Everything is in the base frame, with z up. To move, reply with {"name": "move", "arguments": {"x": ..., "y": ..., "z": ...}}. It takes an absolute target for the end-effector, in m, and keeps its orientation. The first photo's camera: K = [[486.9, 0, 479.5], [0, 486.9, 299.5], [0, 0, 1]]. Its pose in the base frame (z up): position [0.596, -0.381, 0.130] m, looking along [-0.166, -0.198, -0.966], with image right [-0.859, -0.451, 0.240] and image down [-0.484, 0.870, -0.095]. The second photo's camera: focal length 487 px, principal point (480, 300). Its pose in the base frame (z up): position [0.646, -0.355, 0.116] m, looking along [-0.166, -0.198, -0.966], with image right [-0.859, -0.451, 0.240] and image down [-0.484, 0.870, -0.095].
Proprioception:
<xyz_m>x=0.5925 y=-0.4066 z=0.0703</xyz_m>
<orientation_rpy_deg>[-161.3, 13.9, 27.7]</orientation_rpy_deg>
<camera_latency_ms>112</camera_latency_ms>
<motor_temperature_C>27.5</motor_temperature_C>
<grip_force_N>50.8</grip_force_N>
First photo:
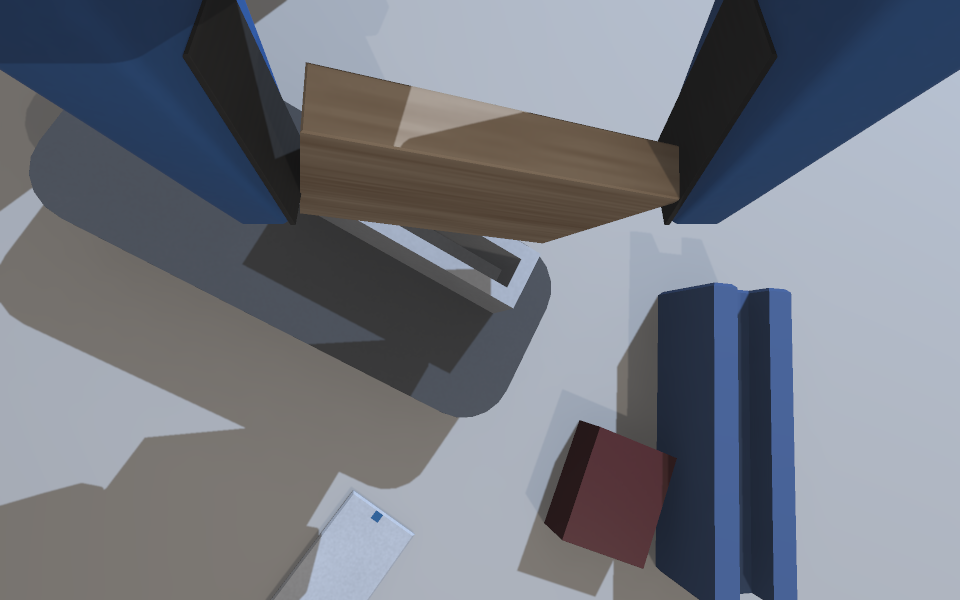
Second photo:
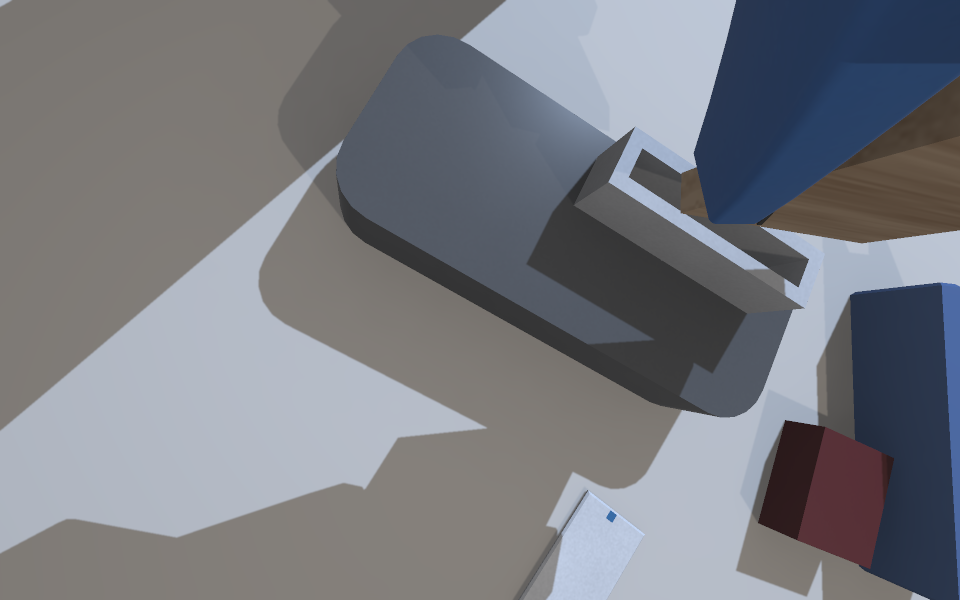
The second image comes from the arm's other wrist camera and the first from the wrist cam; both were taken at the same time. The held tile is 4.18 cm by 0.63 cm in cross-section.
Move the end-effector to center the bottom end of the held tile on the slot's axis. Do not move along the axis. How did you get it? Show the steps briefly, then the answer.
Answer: Now at x=0.5925 y=-0.4066 z=0.0703
Move by x=0.0010 y=-0.0015 z=0.0000
x: 0.5925 + 0.0010 = 0.5935
y: -0.4066 - 0.0015 = -0.4081
z: 0.0703 + 0.0000 = 0.0703
=> {"name": "move", "arguments": {"x": 0.5935, "y": -0.4081, "z": 0.0703}}
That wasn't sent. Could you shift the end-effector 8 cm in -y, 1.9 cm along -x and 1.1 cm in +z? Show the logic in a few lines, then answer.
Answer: Now at x=0.5925 y=-0.4066 z=0.0703
Move by x=-0.0190 y=-0.0800 z=0.0110
x: 0.5925 - 0.0190 = 0.5735
y: -0.4066 - 0.0800 = -0.4866
z: 0.0703 + 0.0110 = 0.0813
=> {"name": "move", "arguments": {"x": 0.5735, "y": -0.4866, "z": 0.0813}}
